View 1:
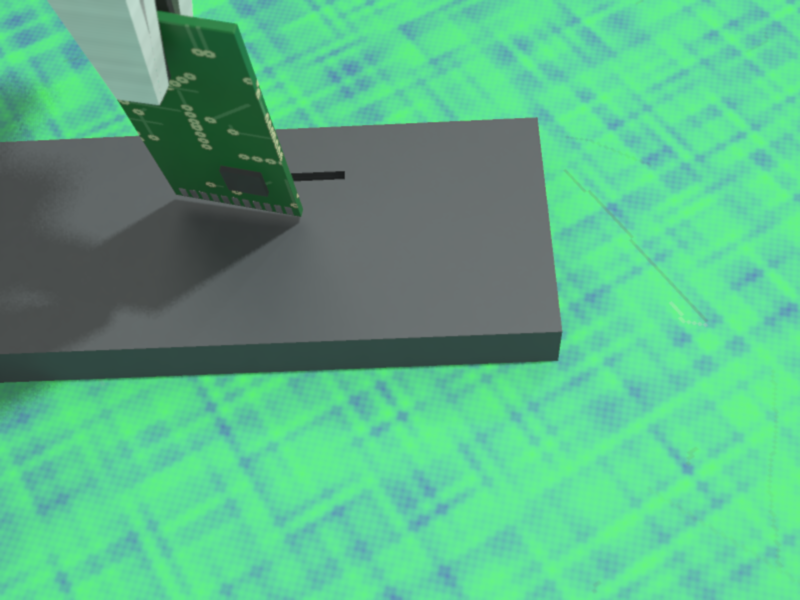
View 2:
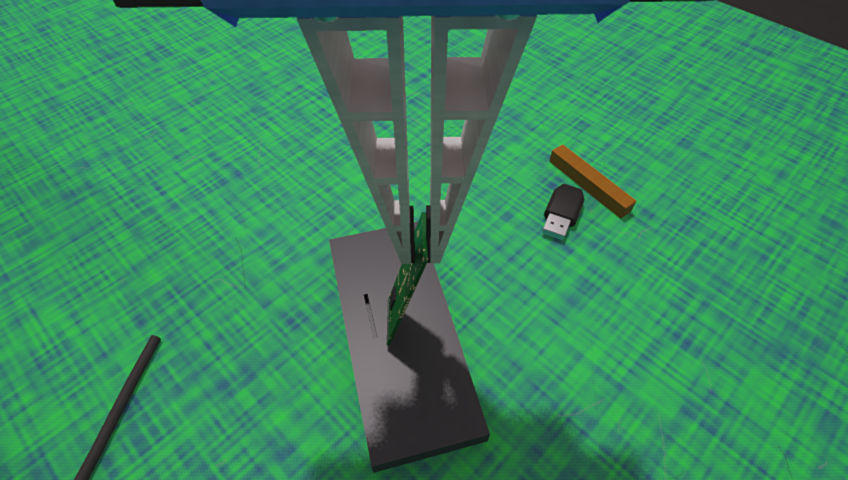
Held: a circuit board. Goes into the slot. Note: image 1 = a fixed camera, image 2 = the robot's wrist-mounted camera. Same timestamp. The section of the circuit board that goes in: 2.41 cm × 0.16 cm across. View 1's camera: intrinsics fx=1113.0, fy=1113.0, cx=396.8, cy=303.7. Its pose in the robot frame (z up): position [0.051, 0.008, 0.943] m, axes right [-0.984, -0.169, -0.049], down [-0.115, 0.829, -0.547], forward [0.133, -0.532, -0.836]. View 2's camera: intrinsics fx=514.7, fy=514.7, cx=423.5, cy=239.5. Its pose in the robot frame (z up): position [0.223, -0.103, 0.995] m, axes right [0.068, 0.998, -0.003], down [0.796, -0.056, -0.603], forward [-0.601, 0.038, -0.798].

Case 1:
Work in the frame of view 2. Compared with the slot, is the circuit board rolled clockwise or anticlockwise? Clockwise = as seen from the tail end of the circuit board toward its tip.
clockwise
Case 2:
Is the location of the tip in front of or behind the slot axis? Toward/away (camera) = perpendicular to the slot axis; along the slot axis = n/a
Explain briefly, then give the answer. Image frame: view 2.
View 2: tip at (388, 322), slot at (370, 315)
View 1: tip at (239, 202), slot at (280, 177)
Let g be the gap along the axis, d the offset away from view 2's camera, and s the offset to the right in view 2
s ≈ 7.9 mm
In view 2 it looks -4.6 mm out along the axis: 0.49 g + 0.87 d - 0.03 s = -4.6
In view 1 it looks -2.9 mm out along the axis: 0.65 g - 0.2 d - 0.73 s = -2.9
Solving: g = 2.4 mm, d = -6.4 mm
Answer: in front
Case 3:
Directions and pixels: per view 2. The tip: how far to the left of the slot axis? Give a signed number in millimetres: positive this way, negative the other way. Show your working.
Tip at (388, 322), slot at (370, 315)
Gap along the axis ≈ 2.5 mm
Pushed straight in, it lands at (389, 324)
Its miss has a component of 17.1 px to the right
Scale that way ≈ 2.15 px/mm
Offset = 17.1 / 2.15 = 8.0 mm
Answer: -8.0
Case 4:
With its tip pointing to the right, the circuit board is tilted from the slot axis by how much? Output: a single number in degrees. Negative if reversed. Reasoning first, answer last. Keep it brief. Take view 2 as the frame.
Tip at (388, 322)
50 mm back along its center line: (415, 257)
If it were straight, that would be at (381, 260)
The difference has a component of 34.9 px to the right
At about 2.58 px/mm, that's 34.9 / 2.58 = 13.5 mm
Its tail end leans asin(13.5 / 50) = 16° that way, so its tip points to the left
Answer: -16
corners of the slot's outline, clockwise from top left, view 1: (216, 176), (345, 170), (344, 179), (216, 185)
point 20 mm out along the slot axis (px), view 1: (265, 104)
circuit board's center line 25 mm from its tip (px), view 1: (210, 143)
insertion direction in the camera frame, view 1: [0.05, 0.55, 0.84]
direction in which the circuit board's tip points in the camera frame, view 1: [0.06, 0.30, 0.95]
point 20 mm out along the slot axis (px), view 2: (366, 293)
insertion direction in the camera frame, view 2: [0.00, 0.60, 0.80]
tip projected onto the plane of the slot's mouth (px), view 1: (241, 210)
